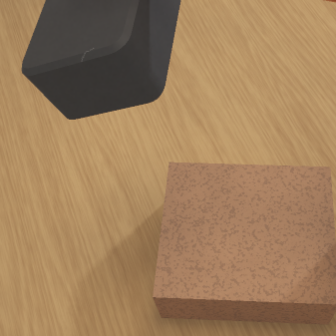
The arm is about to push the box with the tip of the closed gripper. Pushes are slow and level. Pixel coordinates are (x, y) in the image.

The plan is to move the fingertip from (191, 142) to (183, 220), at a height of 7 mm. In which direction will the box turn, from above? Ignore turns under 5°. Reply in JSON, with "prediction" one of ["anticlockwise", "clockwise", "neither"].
{"prediction": "anticlockwise"}

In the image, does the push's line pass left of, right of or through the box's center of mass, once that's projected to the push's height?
Left of it

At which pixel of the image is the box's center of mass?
(246, 241)

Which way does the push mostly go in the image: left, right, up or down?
down
